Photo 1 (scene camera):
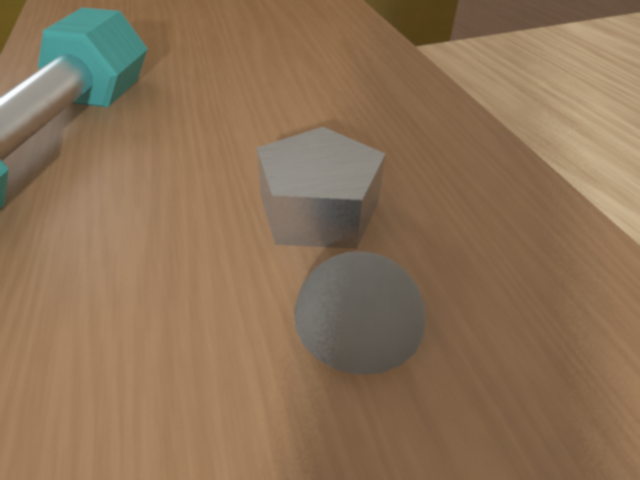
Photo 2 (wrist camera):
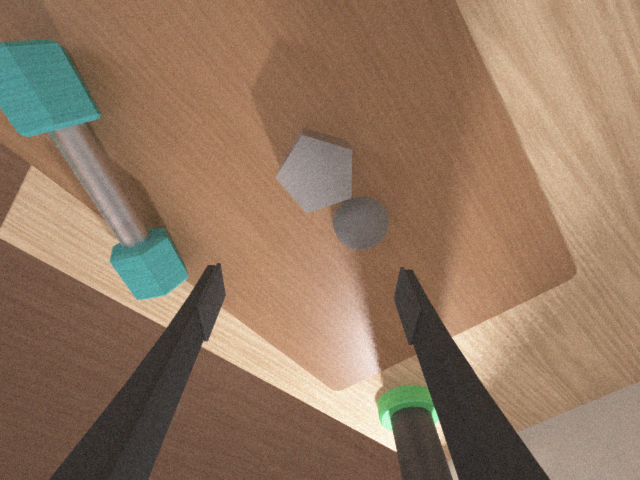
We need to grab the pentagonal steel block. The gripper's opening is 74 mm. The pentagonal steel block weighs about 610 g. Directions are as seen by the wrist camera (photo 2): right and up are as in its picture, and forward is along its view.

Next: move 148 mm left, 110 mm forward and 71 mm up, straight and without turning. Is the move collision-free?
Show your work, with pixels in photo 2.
Path of the gripper's tip: [310, 281] to [129, 173]
Height above the table: 155 mm to 23 mm
After 179 mm, a finger hits the dumbbell at [91, 188].
Answer: No
